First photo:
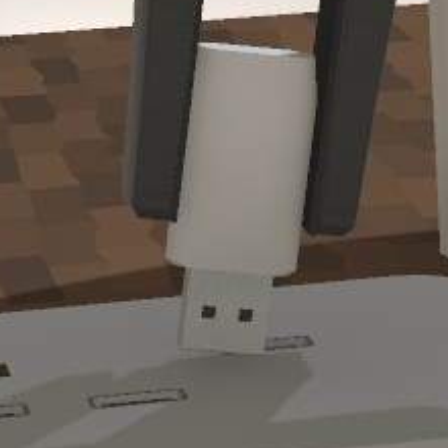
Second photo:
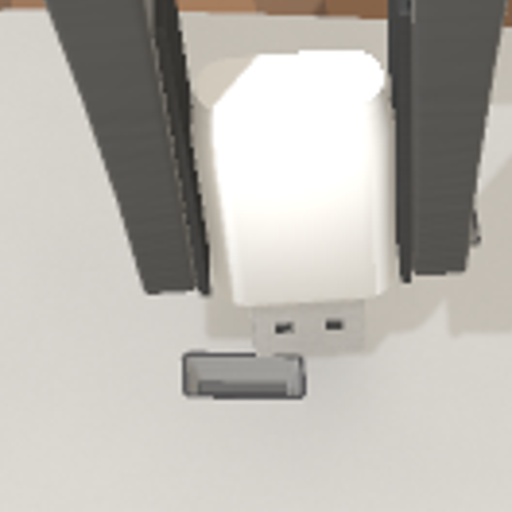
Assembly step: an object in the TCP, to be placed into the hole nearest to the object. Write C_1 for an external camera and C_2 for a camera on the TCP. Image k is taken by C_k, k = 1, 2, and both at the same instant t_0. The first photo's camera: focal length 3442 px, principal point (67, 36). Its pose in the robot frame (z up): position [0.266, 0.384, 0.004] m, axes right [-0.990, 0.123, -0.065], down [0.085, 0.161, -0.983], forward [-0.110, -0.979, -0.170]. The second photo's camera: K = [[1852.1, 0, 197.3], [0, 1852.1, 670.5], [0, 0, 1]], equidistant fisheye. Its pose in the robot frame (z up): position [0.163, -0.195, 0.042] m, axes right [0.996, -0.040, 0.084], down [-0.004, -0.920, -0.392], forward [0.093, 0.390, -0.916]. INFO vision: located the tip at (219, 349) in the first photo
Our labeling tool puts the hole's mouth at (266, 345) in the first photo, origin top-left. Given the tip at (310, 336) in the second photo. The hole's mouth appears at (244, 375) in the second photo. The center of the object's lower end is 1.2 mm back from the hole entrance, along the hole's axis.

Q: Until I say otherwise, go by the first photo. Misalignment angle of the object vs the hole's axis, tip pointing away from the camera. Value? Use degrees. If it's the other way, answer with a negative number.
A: -2

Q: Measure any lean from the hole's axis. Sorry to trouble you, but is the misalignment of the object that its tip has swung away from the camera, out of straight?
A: No

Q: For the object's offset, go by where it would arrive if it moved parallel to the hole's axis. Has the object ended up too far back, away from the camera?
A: No

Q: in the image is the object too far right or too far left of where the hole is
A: too far left

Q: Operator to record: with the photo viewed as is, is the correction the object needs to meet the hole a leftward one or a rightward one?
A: Rightward
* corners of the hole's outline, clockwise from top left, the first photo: (221, 345), (304, 336), (311, 345), (226, 353)
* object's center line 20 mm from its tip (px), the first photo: (236, 211)
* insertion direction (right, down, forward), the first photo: [0.07, 0.98, 0.17]
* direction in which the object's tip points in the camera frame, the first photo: [-0.11, 0.98, 0.13]
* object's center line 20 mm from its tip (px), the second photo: (301, 230)
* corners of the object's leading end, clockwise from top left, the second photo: (254, 323), (364, 316), (367, 350), (256, 358)
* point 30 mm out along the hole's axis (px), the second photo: (277, 206)
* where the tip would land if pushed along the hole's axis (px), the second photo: (309, 343)
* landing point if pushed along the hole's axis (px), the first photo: (220, 357)
